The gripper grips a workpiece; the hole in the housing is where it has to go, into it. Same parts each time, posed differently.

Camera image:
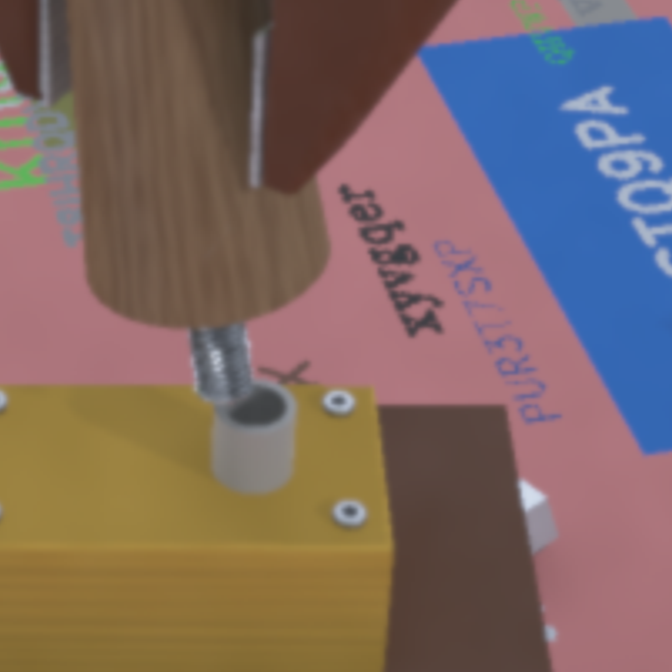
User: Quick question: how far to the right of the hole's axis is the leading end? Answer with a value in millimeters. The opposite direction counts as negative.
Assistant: -4.1
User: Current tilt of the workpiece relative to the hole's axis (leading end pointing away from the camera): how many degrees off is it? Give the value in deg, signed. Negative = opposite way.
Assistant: -4
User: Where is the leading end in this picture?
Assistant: (225, 387)

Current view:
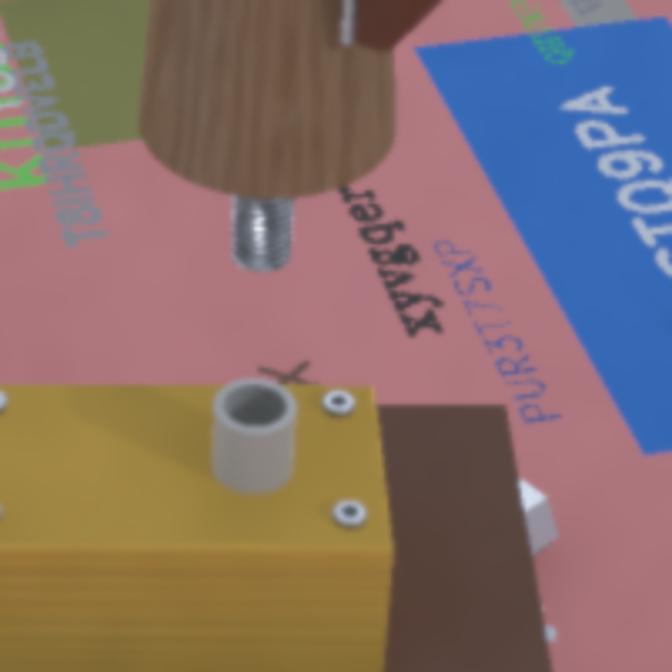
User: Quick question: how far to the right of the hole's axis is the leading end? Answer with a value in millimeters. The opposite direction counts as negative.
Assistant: 0.0
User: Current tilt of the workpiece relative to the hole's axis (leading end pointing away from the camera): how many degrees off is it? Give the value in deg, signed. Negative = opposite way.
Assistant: 0
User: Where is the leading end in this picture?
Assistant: (261, 255)
